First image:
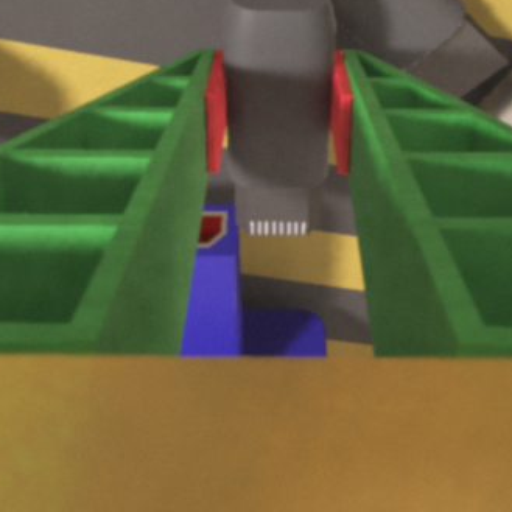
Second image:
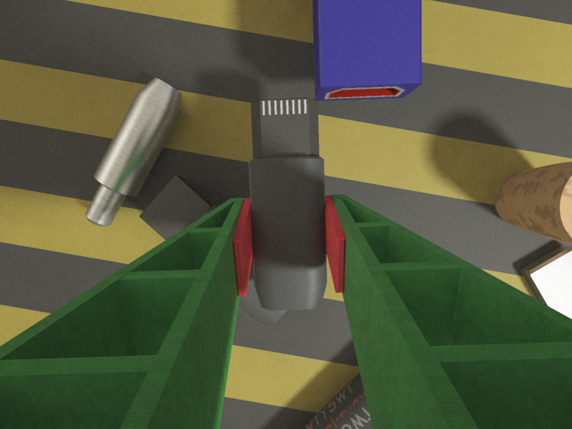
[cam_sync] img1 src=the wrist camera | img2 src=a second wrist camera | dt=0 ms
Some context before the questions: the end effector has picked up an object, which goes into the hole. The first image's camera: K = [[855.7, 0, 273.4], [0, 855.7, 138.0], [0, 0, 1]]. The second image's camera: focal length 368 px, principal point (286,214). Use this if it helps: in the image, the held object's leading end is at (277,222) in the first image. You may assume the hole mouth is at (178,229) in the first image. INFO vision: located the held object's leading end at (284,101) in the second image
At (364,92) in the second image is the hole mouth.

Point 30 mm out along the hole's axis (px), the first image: (168,117)
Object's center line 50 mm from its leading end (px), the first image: (279,19)
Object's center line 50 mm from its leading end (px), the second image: (290,284)
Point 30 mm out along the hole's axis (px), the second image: (366,206)
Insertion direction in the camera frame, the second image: [-0.03, -1.00, -0.09]
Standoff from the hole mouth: 1.4 mm
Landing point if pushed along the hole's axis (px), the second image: (284,96)
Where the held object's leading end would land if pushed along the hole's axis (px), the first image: (277,226)

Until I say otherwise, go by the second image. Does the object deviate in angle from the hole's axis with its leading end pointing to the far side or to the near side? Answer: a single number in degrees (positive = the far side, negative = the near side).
0

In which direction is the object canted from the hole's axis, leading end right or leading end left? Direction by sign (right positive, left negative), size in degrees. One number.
0

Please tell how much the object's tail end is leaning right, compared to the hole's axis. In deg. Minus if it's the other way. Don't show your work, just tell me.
0

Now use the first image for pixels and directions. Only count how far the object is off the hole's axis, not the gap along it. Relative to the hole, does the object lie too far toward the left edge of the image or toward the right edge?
It lies too far toward the right edge.

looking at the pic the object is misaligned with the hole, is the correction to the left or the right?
to the left
